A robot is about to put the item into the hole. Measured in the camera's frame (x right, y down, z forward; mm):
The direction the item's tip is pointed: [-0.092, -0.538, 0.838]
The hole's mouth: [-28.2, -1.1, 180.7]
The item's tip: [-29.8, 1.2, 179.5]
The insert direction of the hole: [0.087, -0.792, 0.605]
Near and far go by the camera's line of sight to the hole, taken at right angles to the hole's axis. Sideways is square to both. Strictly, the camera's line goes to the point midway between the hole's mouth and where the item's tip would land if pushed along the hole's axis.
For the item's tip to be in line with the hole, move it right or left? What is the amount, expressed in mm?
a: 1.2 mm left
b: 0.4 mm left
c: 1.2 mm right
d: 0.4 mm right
c

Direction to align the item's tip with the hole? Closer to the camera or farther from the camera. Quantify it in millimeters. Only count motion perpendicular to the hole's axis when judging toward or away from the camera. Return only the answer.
Closer, 0.8 mm

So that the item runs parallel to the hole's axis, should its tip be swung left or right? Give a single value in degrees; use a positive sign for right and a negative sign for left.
5

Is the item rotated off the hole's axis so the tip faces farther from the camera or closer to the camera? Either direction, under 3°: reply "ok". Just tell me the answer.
Farther
